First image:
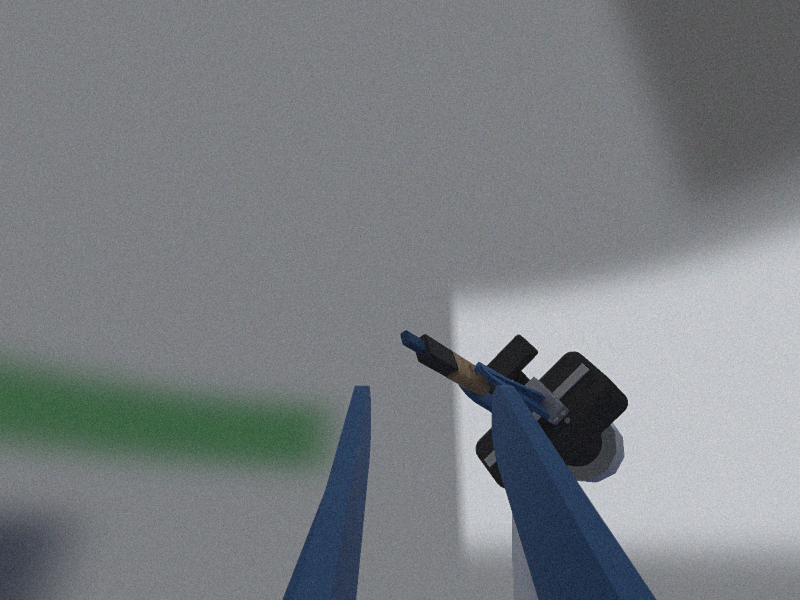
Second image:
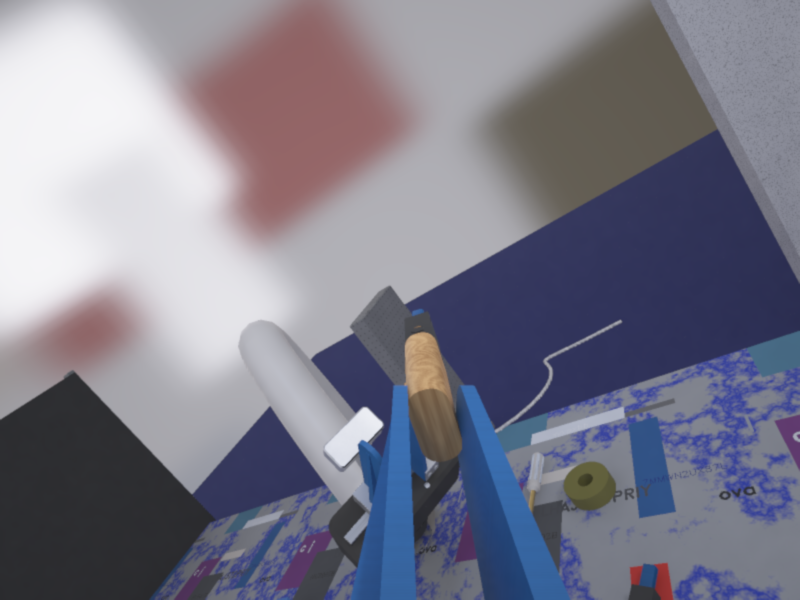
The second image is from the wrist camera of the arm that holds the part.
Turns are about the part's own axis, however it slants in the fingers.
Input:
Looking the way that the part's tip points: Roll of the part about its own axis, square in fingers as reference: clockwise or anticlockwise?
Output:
anticlockwise
